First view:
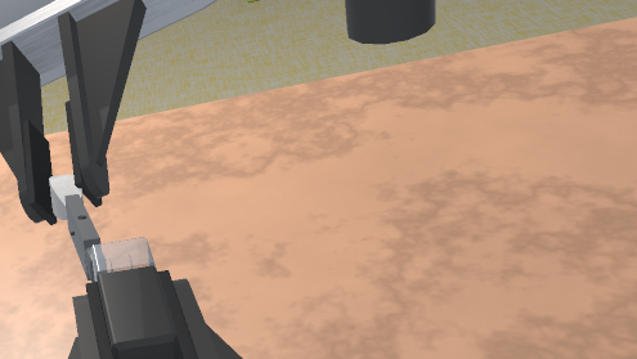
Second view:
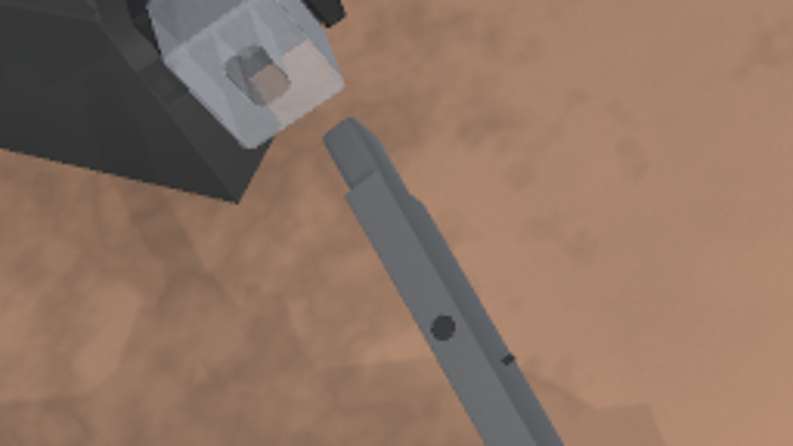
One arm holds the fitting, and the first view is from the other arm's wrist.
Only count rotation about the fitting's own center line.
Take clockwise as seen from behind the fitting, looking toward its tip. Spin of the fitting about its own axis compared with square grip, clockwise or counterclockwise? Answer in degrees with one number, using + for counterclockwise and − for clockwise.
+22
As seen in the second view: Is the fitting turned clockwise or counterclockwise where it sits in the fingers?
counterclockwise
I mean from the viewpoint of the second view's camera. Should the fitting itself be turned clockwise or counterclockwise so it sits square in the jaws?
clockwise
